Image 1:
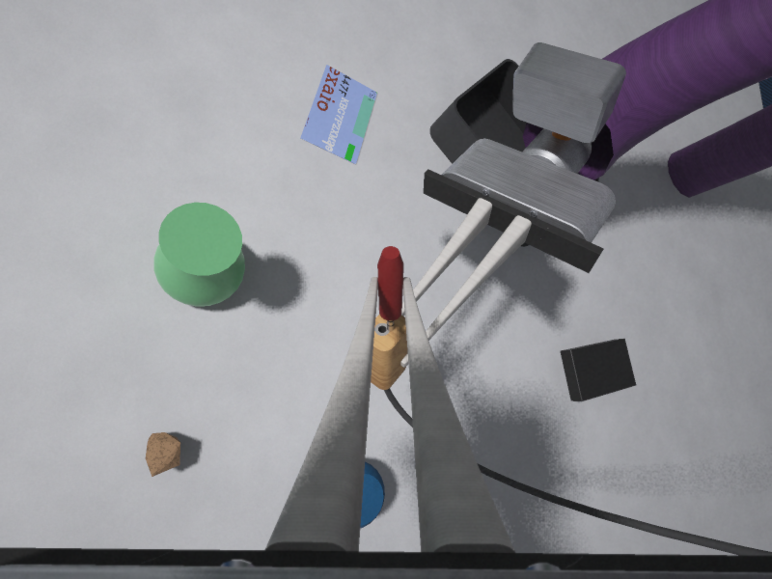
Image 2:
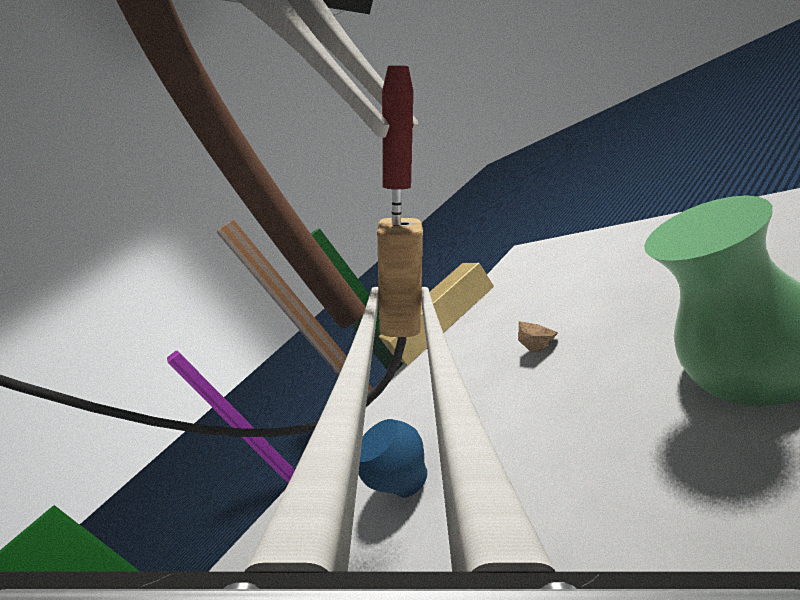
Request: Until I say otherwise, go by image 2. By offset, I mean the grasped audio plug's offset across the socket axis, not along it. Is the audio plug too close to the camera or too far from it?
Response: Too close

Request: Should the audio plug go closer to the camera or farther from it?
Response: Farther

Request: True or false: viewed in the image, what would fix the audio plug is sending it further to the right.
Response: True

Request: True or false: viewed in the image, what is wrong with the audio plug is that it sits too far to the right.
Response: False

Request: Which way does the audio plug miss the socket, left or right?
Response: left
